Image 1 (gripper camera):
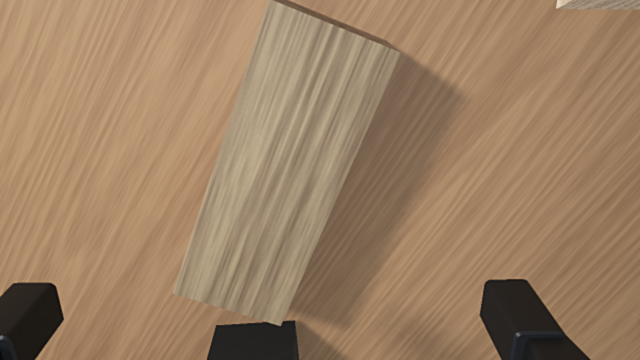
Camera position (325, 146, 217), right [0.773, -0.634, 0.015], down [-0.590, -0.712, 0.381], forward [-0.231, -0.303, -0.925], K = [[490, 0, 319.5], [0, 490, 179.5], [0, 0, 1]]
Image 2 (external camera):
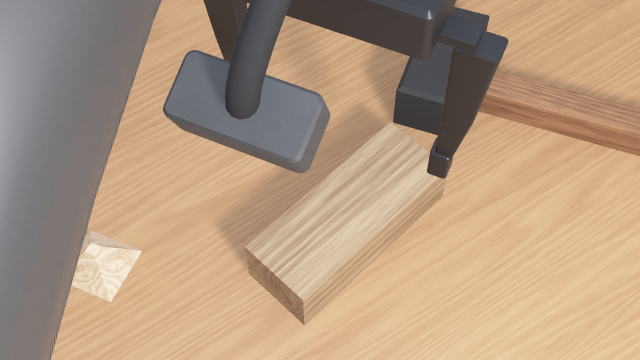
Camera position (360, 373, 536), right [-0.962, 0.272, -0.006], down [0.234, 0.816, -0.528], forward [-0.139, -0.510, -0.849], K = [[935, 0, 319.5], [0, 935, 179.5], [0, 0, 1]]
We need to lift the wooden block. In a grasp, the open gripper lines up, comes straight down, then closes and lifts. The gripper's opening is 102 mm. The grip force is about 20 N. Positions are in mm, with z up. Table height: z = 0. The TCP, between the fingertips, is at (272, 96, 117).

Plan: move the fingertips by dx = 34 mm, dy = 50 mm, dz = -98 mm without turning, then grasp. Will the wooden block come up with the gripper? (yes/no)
no

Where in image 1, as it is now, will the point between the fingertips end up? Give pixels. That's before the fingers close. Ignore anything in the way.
(271, 11)

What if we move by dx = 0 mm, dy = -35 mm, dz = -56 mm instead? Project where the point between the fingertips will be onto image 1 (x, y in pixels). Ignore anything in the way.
(346, 268)

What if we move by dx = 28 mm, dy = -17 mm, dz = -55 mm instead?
(377, 190)
